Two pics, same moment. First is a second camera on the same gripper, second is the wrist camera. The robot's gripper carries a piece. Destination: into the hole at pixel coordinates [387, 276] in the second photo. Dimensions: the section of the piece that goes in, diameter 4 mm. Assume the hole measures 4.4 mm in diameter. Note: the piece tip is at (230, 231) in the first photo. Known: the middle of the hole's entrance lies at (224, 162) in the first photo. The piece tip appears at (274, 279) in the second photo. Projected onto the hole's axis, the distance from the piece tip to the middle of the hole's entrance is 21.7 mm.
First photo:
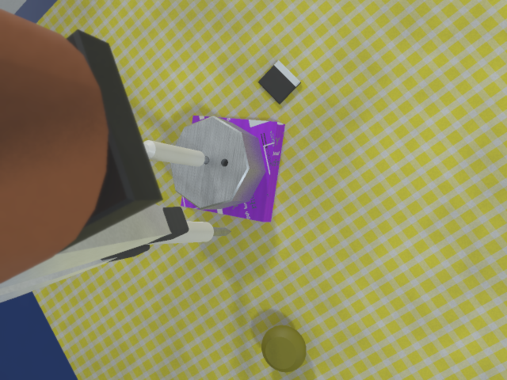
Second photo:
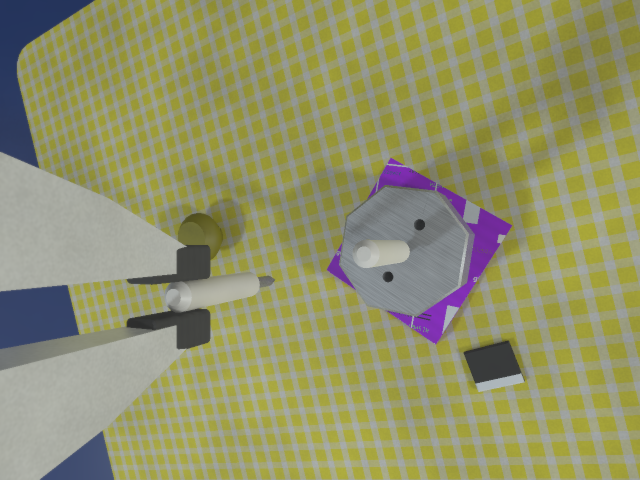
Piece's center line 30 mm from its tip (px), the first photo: (194, 231)
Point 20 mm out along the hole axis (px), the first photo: (205, 159)
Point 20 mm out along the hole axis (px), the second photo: (373, 280)
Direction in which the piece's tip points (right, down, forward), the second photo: [0.32, 0.00, 0.95]
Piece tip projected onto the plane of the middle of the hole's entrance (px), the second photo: (298, 276)
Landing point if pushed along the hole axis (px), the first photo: (250, 228)
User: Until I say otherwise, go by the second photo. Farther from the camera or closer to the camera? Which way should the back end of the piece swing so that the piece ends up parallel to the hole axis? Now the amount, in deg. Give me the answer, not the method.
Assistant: Farther, 4 degrees
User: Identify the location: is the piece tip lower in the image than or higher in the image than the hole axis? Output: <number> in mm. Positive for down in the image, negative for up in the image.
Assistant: -7.0
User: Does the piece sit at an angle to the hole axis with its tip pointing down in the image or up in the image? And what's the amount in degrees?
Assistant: Up, 1 degree
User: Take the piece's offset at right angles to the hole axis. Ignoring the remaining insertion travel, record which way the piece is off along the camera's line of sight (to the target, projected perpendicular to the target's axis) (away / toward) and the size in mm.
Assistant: Away, 38.5 mm
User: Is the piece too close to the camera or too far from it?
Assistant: Too far
